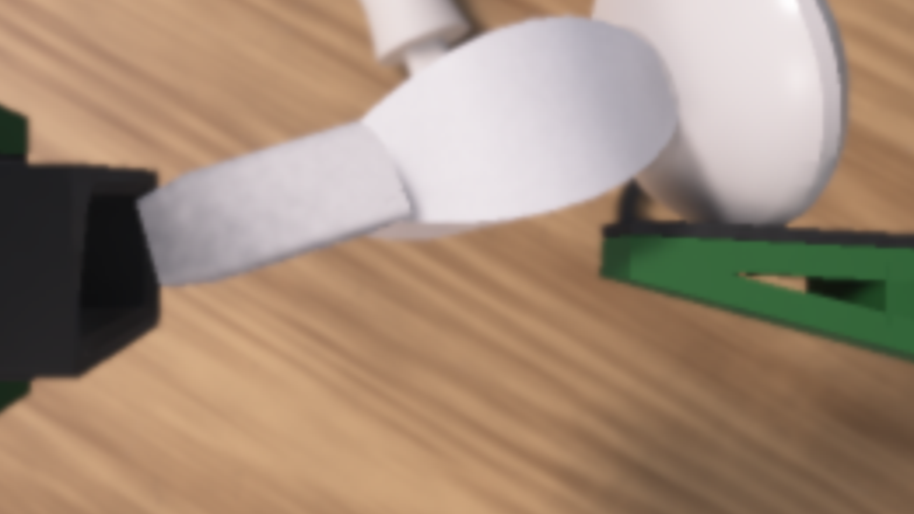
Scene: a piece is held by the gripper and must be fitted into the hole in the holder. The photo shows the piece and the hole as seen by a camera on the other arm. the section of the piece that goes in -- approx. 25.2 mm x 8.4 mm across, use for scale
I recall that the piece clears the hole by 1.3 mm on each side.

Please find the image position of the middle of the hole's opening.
[123, 257]
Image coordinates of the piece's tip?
[155, 247]
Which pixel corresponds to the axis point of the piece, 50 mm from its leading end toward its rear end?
[704, 77]
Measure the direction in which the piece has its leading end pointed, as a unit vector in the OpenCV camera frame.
[-0.95, 0.29, -0.11]
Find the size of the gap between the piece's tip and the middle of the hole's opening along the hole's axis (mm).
3.3 mm
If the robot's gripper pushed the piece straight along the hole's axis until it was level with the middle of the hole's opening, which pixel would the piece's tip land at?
[115, 247]
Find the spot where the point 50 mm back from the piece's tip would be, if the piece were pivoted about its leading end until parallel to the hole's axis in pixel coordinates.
[772, 241]
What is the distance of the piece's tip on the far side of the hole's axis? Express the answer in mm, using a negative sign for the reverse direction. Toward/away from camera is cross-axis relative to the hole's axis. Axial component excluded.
-3.0
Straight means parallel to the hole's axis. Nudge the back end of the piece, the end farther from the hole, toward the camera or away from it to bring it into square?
Toward the camera
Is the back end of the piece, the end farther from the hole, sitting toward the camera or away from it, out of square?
Away from it
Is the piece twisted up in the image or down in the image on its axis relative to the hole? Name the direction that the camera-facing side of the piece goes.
Up
